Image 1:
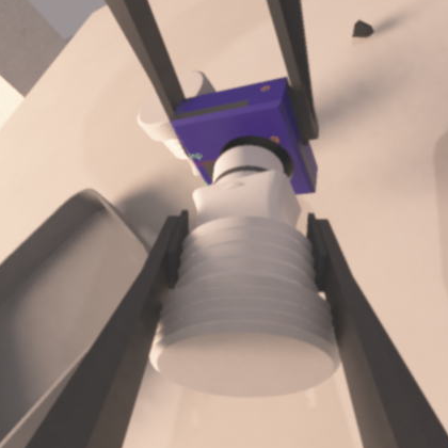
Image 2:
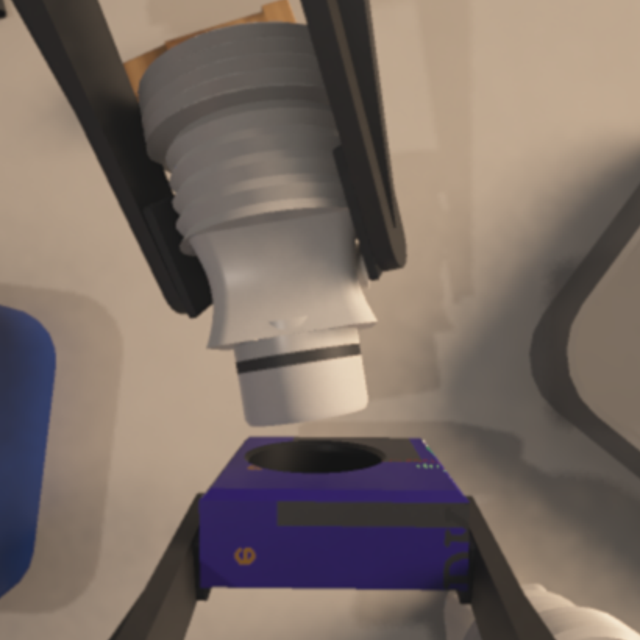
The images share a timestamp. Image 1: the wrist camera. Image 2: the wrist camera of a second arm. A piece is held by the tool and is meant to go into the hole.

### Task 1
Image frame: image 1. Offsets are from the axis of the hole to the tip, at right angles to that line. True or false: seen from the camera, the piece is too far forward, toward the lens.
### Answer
True
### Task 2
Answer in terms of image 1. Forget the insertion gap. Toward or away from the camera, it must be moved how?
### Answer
Away from the camera
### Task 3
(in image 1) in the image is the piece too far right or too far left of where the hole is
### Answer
too far left
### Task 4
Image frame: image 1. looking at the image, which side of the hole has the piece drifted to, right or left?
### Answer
left
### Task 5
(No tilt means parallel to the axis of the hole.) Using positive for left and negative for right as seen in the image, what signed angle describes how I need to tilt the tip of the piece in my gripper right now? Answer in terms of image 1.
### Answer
-10°
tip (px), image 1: (248, 169)
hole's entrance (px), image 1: (256, 165)
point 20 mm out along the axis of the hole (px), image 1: (247, 200)
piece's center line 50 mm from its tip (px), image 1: (246, 289)
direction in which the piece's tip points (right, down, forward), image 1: [0.02, -0.66, 0.75]
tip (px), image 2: (307, 415)
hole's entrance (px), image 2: (315, 454)
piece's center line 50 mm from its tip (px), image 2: (271, 187)
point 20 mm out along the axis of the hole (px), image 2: (315, 368)
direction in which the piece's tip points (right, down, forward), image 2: [0.15, 0.99, 0.02]
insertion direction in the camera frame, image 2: [-0.01, 1.00, 0.10]
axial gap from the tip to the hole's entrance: 10 mm
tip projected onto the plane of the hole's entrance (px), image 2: (307, 462)
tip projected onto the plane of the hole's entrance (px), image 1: (253, 152)
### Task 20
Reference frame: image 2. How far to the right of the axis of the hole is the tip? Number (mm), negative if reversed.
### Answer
-2
